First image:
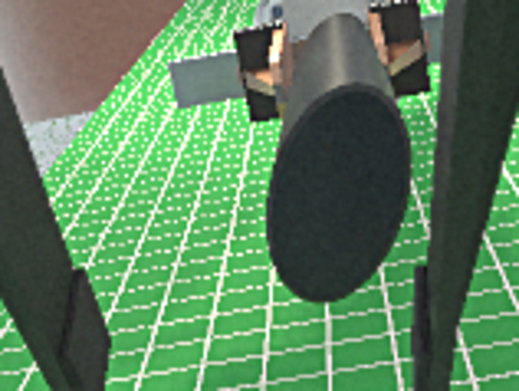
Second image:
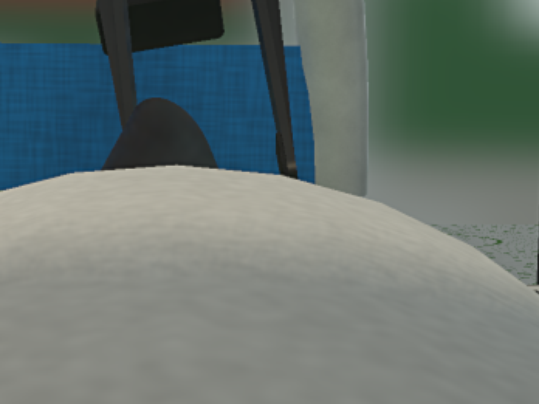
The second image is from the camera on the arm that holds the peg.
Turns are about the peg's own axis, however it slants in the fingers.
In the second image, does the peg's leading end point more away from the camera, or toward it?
away
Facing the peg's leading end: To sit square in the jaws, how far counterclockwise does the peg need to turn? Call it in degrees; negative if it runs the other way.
25
